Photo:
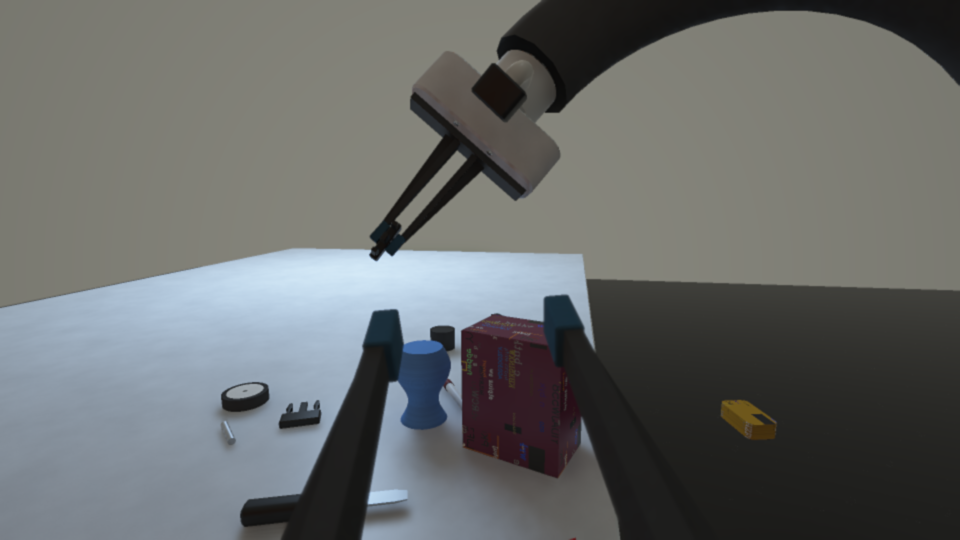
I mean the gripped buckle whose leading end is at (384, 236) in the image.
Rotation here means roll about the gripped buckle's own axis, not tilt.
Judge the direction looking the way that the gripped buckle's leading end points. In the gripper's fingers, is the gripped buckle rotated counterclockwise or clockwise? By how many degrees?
clockwise, 4.2°
